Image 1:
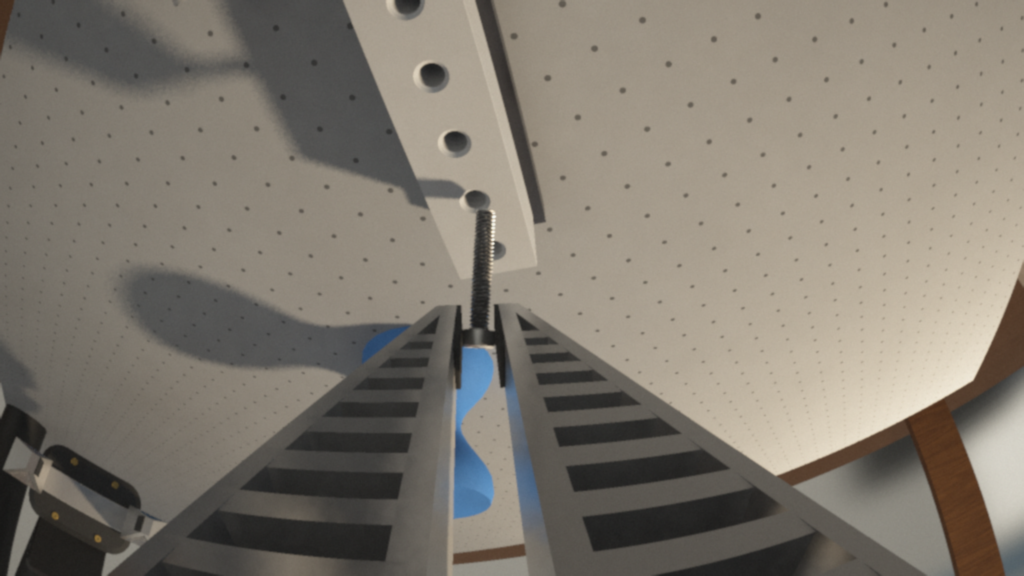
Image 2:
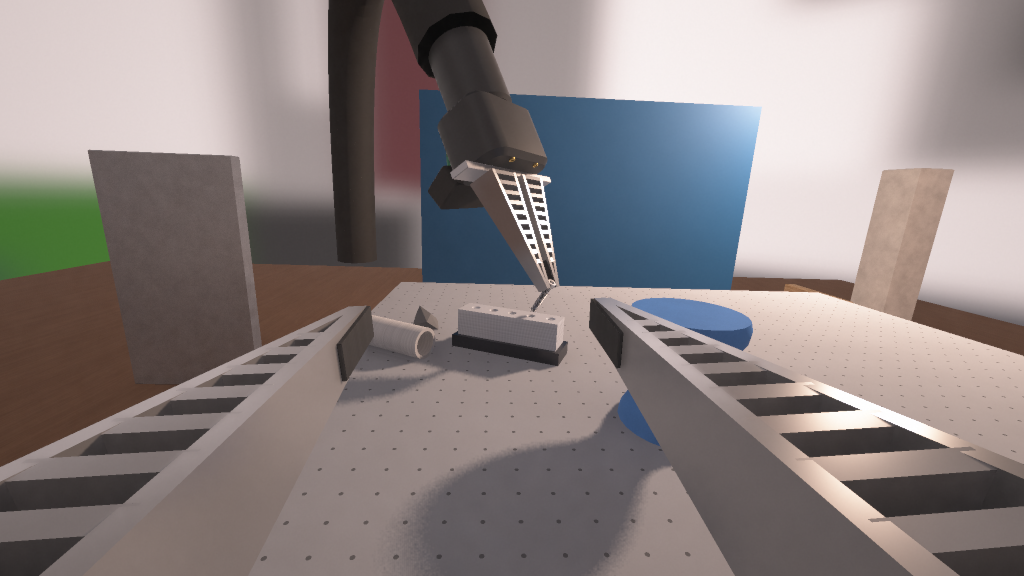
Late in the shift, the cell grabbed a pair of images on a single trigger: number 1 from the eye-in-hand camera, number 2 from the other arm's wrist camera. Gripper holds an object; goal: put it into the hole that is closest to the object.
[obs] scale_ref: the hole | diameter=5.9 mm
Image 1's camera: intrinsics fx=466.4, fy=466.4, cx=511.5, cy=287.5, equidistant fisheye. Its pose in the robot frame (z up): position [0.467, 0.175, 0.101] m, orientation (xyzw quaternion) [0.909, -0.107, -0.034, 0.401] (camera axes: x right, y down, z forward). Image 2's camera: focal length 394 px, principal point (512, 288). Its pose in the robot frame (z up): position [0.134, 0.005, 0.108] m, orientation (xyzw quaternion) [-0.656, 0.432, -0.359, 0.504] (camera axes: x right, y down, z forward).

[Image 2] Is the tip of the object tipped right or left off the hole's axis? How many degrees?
left, 26°
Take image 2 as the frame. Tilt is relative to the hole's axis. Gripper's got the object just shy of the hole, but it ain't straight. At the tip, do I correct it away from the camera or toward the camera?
Toward
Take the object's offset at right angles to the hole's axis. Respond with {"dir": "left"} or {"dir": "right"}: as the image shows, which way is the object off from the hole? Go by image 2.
{"dir": "right"}
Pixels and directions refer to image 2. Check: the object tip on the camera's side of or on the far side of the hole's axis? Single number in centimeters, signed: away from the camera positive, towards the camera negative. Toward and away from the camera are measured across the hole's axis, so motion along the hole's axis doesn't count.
0.26
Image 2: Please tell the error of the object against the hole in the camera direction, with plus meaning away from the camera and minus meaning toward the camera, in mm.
+2.6 mm
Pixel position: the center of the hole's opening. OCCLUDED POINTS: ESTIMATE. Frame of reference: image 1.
(474, 201)
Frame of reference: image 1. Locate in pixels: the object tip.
(485, 211)
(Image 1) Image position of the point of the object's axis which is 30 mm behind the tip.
(478, 333)
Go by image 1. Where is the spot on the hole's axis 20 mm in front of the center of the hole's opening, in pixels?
(471, 255)
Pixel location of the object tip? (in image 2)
(532, 310)
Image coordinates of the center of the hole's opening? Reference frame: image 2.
(531, 315)
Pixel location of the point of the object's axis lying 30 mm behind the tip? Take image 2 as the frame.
(549, 285)
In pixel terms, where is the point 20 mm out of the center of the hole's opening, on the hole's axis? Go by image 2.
(532, 293)
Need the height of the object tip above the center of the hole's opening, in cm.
0.45 cm
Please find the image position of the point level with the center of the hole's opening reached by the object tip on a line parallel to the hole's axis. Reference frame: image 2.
(532, 315)
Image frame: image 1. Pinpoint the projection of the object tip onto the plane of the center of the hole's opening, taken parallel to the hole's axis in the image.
(486, 200)
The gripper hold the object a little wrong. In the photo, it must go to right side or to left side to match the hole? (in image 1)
Left side
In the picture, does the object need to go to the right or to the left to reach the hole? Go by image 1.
It needs to go to the left.
